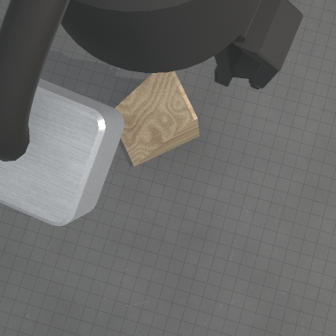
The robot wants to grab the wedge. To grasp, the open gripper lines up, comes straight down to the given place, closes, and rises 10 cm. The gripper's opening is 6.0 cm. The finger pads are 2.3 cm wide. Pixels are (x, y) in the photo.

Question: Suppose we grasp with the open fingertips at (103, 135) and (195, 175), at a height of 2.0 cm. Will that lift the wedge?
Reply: No
